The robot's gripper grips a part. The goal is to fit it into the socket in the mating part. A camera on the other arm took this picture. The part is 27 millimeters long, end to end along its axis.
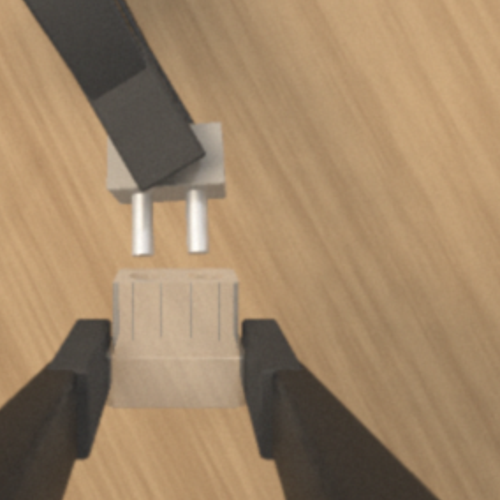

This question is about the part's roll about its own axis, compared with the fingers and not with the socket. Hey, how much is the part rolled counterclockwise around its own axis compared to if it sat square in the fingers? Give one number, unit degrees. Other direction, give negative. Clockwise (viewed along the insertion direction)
1
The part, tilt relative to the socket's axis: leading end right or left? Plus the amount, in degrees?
right, 1°
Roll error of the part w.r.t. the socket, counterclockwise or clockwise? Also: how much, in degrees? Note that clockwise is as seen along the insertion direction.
clockwise, 6°
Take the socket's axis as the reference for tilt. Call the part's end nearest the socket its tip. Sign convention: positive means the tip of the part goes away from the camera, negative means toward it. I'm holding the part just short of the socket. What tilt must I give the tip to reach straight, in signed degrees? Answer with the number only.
20
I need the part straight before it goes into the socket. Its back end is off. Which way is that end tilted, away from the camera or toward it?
Away from the camera.
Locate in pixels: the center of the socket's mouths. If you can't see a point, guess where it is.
[176, 275]
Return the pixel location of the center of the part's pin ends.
[170, 254]
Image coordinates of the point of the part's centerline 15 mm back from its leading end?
[168, 186]
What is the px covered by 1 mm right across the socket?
4.8
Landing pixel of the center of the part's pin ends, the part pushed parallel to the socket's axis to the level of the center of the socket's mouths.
[170, 271]
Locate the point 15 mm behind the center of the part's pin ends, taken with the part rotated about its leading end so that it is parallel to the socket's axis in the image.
[170, 183]
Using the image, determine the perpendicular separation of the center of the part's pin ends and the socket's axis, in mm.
4.1 mm
